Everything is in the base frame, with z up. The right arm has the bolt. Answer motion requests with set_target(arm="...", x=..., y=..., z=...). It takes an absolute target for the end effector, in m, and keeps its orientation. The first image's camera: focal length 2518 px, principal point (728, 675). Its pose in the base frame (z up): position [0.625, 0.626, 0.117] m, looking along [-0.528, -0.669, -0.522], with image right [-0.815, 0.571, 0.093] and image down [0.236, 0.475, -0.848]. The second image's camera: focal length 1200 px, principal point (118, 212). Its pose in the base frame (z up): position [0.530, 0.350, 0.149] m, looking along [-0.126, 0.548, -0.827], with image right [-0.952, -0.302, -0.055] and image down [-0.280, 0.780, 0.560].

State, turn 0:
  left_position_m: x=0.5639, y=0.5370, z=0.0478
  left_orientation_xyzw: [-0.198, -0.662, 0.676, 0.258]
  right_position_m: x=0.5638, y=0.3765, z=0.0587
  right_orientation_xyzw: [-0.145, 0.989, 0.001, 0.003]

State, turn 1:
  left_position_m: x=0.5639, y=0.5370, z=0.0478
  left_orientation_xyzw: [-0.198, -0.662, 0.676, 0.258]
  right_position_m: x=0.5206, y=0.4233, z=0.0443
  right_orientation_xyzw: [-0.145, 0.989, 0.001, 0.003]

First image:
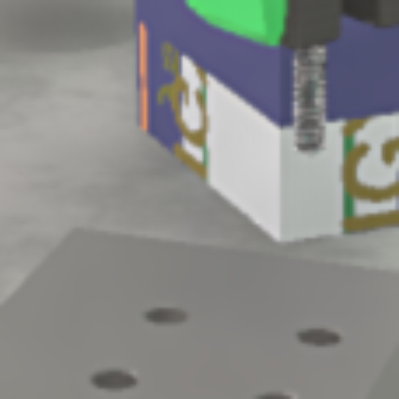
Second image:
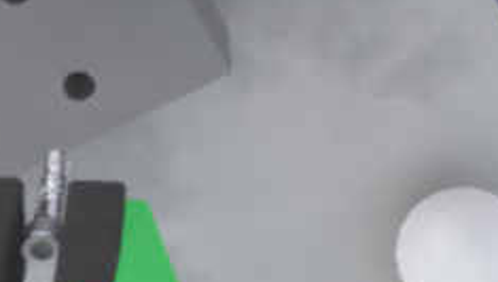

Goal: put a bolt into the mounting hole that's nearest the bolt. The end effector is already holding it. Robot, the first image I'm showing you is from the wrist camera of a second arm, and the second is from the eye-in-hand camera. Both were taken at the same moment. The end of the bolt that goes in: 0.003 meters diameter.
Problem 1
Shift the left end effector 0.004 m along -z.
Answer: set_target(arm="left", x=0.5639, y=0.5370, z=0.0438)

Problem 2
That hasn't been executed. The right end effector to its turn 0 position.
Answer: set_target(arm="right", x=0.5638, y=0.3765, z=0.0587)

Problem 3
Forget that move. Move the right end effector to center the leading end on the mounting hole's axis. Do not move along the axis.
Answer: set_target(arm="right", x=0.5195, y=0.4236, z=0.0443)
